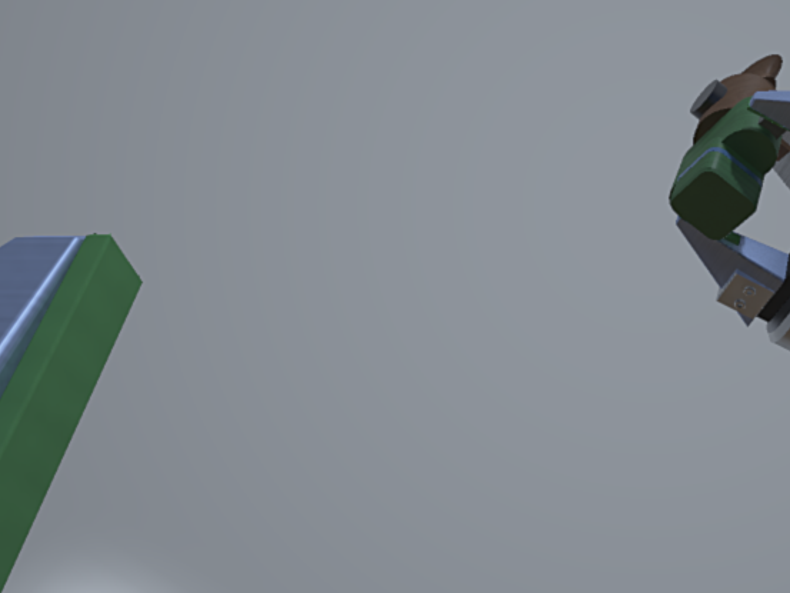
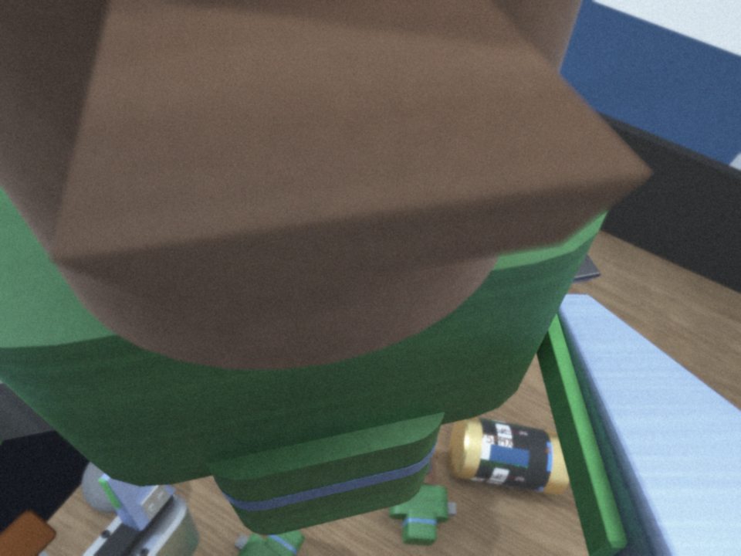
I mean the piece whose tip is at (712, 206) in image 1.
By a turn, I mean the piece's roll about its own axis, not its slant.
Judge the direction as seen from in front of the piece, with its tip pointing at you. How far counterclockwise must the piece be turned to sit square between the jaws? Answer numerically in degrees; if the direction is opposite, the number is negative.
13

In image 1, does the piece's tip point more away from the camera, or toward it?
Toward

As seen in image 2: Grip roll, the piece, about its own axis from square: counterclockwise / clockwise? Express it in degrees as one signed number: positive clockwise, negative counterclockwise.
-13

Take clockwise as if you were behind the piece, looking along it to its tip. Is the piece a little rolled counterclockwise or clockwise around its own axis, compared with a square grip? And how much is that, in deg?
13 degrees counterclockwise

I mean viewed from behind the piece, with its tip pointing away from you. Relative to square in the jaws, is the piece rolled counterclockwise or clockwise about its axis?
Counterclockwise
